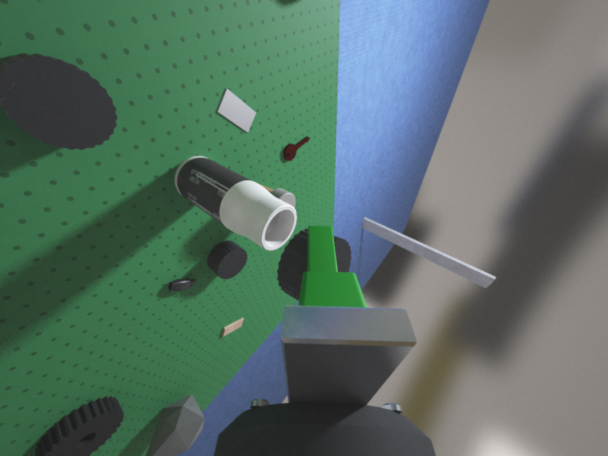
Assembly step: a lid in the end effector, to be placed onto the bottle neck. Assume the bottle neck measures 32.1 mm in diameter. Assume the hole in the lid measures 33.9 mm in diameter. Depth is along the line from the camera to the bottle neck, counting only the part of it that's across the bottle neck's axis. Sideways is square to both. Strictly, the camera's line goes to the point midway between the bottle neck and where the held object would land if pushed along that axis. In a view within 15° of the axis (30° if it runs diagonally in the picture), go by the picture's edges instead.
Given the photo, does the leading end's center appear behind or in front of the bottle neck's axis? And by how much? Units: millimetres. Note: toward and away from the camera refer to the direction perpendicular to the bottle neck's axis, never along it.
6.2 mm in front
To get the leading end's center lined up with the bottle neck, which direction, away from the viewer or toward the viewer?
Away
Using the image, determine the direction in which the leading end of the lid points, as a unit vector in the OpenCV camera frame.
[-0.76, -0.26, 0.60]
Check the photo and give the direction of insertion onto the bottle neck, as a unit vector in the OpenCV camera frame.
[-0.77, -0.43, 0.48]
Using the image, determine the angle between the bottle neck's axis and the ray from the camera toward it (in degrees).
56.5
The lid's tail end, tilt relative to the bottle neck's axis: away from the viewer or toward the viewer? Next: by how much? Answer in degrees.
9.5° toward
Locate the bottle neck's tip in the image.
(280, 228)
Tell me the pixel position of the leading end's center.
(302, 261)
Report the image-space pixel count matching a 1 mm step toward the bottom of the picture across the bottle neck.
1.6
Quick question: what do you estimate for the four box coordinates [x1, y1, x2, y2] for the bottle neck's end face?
[262, 206, 296, 250]
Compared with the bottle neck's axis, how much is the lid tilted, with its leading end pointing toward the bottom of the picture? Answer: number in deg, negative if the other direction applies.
7.2
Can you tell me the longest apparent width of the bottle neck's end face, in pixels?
49
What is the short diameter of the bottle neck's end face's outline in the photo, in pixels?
27
